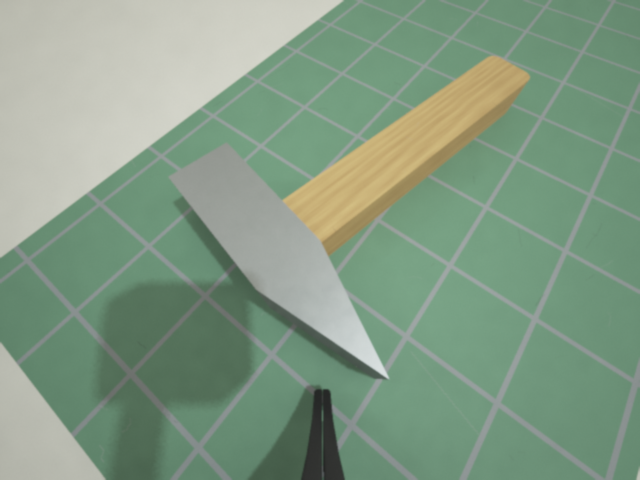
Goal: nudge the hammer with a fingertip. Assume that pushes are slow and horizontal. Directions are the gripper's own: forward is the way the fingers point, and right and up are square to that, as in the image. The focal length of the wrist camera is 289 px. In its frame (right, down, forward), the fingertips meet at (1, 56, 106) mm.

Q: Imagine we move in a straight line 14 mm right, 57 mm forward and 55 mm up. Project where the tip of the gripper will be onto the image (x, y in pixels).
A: (349, 207)

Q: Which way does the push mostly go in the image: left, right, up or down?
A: up

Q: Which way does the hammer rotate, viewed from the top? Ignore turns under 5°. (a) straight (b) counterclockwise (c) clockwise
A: b

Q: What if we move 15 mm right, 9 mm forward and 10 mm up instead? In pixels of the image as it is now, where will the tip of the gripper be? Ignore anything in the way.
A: (360, 354)

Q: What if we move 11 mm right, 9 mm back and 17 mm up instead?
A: (355, 376)
